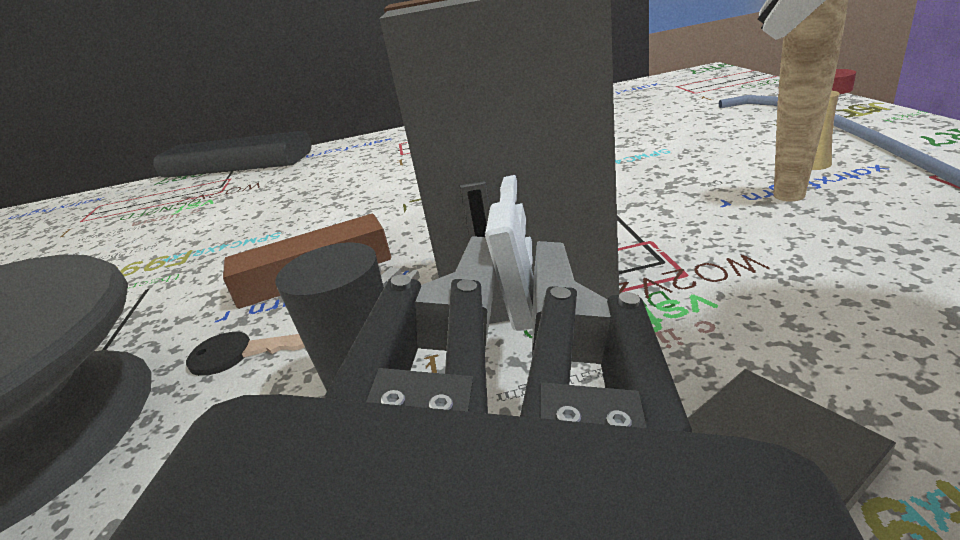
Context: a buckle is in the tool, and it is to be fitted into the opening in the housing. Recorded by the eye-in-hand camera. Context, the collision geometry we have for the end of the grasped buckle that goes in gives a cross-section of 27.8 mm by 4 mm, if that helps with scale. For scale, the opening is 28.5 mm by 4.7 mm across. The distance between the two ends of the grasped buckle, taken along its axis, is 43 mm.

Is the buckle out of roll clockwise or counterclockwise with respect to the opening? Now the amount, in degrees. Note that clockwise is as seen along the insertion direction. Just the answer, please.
6° counterclockwise
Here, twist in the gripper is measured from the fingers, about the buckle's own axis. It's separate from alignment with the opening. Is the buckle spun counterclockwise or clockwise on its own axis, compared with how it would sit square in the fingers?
Counterclockwise
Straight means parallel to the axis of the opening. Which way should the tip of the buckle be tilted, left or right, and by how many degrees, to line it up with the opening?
Left, 10 degrees
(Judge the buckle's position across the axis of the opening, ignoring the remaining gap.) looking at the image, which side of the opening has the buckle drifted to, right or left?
right
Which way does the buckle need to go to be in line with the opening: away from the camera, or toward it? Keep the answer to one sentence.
It needs to go away from the camera.
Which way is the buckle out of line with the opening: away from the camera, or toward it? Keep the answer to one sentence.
It is out of line toward the camera.
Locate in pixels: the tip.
[518, 211]
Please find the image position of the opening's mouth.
[480, 228]
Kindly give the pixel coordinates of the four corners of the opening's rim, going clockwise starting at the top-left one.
[466, 191], [480, 188], [493, 262], [480, 265]
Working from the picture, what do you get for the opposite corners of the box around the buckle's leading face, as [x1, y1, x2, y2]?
[502, 174, 532, 245]
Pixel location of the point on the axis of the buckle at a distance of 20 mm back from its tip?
[515, 240]
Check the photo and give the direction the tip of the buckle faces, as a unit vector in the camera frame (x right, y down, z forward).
[0.10, -0.52, 0.85]
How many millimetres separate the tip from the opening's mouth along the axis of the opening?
8 mm
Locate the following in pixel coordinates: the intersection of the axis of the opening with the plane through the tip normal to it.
[482, 238]
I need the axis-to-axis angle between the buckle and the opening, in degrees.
10
